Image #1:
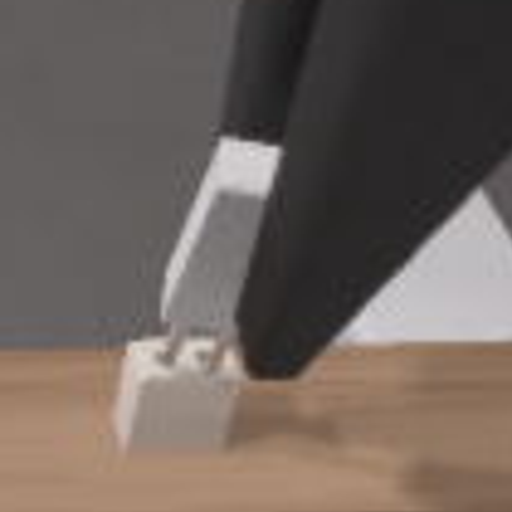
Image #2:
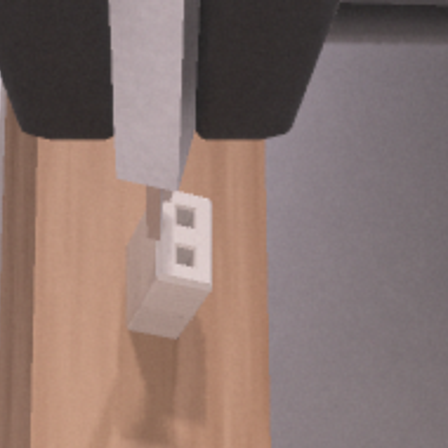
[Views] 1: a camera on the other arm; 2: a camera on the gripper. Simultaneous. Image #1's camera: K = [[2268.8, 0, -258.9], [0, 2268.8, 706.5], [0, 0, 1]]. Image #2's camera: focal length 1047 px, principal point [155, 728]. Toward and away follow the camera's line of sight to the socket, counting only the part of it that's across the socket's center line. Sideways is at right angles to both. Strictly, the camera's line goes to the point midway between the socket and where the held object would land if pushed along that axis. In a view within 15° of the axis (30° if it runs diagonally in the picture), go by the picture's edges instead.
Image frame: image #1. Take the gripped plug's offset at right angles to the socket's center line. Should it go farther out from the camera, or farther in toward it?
Farther out from the camera, 2.6 mm.

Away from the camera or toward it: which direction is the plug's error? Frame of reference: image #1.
Toward the camera.

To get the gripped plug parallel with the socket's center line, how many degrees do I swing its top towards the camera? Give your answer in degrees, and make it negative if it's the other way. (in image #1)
-19

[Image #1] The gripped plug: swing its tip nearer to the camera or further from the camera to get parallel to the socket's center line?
nearer

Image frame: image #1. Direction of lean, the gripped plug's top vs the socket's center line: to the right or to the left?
right

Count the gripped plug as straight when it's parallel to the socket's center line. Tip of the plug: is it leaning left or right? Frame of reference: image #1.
Left.

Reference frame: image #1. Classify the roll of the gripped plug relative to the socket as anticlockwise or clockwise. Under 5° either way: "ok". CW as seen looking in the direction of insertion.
clockwise

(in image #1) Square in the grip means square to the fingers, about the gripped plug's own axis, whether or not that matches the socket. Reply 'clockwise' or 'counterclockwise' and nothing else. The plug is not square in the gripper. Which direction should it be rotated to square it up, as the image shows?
counterclockwise

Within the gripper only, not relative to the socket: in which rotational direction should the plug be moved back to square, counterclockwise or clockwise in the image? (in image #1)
Counterclockwise

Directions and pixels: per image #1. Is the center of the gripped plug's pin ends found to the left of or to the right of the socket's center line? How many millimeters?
right, 0.4 mm

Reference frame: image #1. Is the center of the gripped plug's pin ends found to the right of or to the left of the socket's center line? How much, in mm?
right, 0.4 mm
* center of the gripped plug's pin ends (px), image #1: [188, 365]
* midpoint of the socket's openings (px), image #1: [185, 355]
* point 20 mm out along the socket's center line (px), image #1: [236, 139]
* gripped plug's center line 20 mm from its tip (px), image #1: [257, 214]
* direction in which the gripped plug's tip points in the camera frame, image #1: [-0.07, 0.40, 0.91]
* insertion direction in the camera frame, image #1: [-0.05, 0.68, 0.73]
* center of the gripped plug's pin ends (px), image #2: [160, 214]
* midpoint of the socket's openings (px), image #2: [186, 236]
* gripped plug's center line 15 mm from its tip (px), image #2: [161, 61]
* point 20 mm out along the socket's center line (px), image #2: [301, 45]
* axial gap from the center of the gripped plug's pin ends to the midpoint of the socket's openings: 1.0 mm
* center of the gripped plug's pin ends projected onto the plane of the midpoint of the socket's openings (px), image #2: [155, 222]
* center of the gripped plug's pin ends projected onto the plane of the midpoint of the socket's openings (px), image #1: [186, 375]
